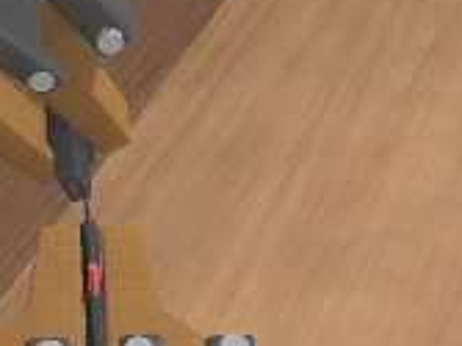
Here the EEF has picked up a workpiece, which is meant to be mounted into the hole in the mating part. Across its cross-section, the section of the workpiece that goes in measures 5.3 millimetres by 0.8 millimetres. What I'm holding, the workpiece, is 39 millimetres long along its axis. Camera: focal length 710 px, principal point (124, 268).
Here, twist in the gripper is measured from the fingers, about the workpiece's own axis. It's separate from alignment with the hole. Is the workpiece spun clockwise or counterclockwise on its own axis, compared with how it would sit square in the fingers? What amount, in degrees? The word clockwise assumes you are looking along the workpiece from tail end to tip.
Unclear from this view: probably between 21° clockwise and 17° counterclockwise. A closer look or another angle would help.
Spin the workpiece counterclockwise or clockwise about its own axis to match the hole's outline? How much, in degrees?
Hard to tell from this view: probably between 14° counterclockwise and 52° counterclockwise. A closer look or another angle would help.
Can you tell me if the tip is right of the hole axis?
yes
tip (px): (86, 204)
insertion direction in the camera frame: [-0.08, -0.81, 0.57]
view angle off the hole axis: 48°
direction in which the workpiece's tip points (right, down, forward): [-0.09, -0.76, 0.64]
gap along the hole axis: 5.1 mm
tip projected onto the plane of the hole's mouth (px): (85, 185)
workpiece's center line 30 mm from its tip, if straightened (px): (94, 331)
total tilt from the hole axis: 5°
